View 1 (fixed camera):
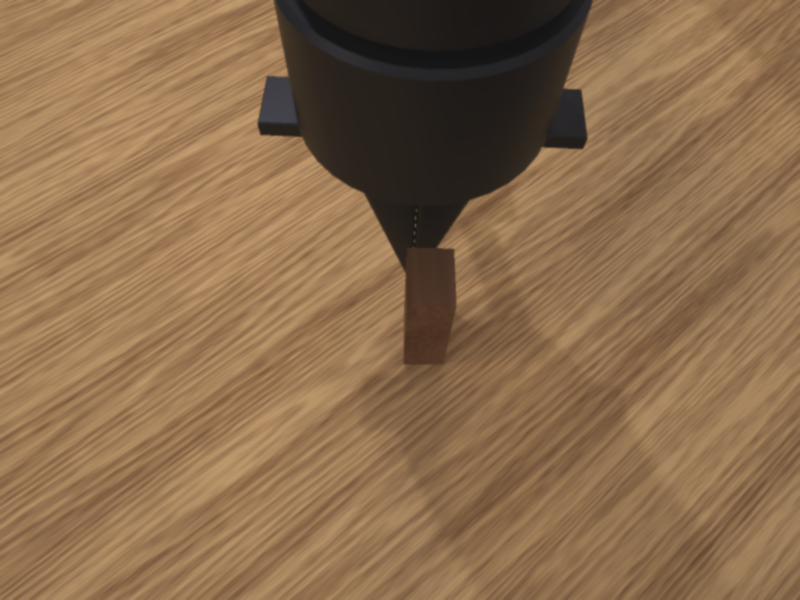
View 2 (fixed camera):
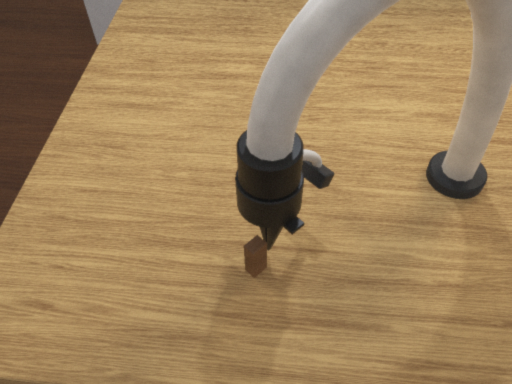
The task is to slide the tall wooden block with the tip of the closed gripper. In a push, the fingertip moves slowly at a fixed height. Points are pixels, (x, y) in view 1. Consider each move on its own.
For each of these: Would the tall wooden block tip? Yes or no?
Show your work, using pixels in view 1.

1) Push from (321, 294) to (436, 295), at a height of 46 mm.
Center of mass: (426, 311)
The push is 46 mm up, and the edge of the base is 9 mm past the center of mass.
Tipping takes table friction over about 0.2, and most tables have more.
Answer: Yes

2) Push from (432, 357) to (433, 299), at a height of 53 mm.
Center of mass: (426, 311)
The push is 53 mm up, and the edge of the base is 12 mm past the center of mass.
Tipping takes table friction over about 0.2, and most tables have more.
Answer: Yes
